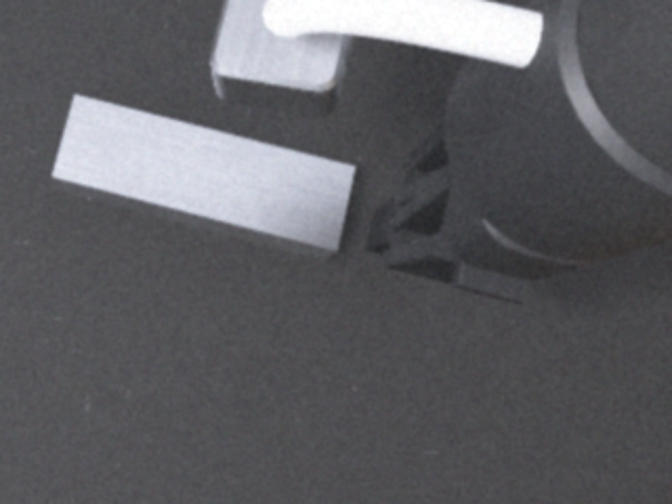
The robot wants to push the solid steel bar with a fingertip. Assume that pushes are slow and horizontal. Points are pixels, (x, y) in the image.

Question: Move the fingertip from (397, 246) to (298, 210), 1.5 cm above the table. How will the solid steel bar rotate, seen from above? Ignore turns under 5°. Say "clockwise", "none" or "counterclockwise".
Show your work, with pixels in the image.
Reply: In the image, it goes mostly left.
The center of mass is at (199, 178).
The push's line passes through the center of mass.
Pushing left, through the center of mass, slides it with almost no turn.
Answer: none
